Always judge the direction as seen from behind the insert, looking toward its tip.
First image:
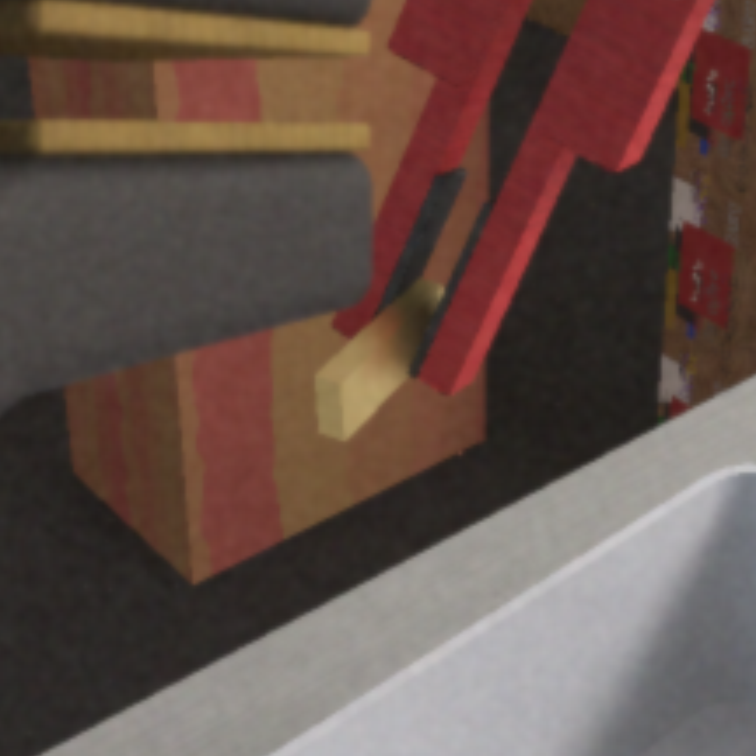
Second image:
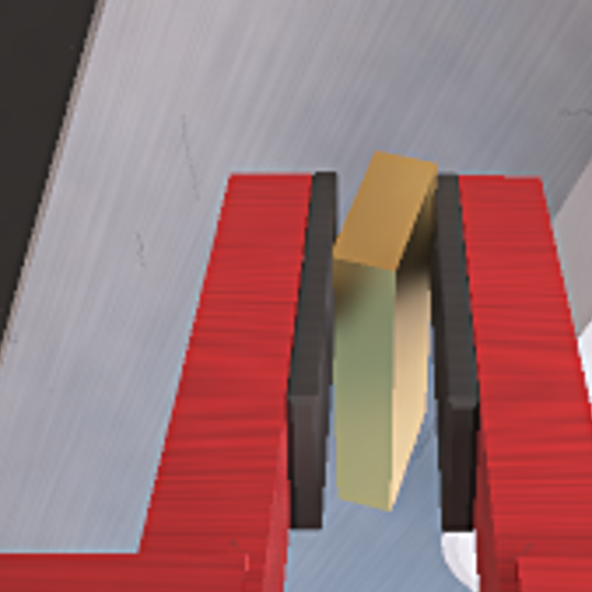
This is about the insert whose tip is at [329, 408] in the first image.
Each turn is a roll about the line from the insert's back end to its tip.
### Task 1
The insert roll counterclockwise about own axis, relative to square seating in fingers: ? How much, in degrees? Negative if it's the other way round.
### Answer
-16
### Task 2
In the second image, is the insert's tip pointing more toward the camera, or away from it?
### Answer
away
